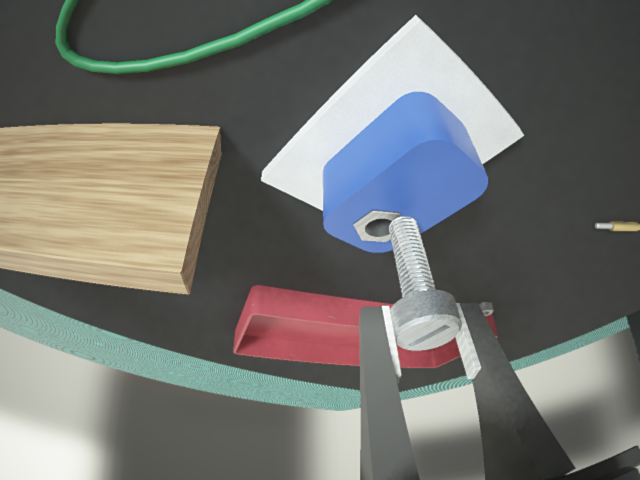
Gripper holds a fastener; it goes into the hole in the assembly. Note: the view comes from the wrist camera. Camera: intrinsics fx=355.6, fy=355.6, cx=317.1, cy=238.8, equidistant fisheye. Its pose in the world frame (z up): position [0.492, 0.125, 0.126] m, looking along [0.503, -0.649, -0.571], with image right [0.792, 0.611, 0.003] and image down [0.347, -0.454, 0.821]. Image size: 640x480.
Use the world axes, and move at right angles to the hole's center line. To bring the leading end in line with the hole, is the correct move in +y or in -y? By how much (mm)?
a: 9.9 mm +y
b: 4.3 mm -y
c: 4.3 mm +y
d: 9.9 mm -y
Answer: d
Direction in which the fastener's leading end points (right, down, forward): [-0.02, -0.73, 0.69]

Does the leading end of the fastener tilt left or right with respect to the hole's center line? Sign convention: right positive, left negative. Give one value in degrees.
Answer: -3

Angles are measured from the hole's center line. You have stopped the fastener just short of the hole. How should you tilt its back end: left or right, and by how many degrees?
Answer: Left, 3°
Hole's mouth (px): (380, 228)
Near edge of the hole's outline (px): (378, 218)

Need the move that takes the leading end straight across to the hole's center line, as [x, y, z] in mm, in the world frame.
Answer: [-2.6, -9.9, 0.0]

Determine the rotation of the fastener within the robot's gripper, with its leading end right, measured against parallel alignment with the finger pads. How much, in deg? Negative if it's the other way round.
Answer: -1

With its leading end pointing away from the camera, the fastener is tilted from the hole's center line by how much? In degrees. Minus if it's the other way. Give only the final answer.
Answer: +8

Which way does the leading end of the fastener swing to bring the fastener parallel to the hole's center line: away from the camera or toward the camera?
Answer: Toward

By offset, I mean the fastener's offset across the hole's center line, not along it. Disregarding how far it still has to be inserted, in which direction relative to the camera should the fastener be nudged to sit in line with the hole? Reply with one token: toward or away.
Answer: away

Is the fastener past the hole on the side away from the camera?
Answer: No

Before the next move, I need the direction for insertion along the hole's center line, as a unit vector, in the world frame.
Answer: [0.00, 0.00, -1.00]
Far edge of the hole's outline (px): (381, 236)
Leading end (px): (402, 226)
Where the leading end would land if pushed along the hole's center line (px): (401, 218)

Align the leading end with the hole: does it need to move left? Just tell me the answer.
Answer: Yes

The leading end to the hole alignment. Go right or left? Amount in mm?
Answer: Left, 9.4 mm
